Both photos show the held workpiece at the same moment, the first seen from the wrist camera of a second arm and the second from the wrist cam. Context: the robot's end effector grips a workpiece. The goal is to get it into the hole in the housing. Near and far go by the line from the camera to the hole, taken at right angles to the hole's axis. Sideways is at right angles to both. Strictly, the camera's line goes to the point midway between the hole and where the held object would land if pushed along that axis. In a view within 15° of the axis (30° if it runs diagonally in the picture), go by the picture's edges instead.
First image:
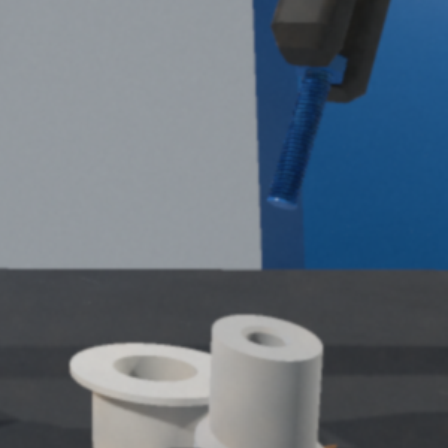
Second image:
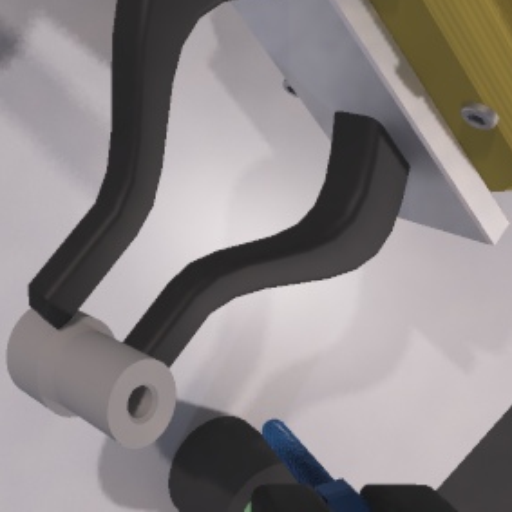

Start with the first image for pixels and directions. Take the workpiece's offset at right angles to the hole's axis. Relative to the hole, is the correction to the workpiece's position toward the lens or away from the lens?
Away from the lens
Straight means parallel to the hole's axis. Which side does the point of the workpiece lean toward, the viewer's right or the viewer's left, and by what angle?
The viewer's left, 12°
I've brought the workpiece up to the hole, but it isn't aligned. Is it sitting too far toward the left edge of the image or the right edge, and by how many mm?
The right edge, 0.9 mm
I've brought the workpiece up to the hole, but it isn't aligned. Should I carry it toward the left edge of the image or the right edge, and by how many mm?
The left edge, 0.9 mm
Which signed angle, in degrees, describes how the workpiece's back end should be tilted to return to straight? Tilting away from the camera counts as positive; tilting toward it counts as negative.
-27°
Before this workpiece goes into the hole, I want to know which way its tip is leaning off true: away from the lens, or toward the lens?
Toward the lens
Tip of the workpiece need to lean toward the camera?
No
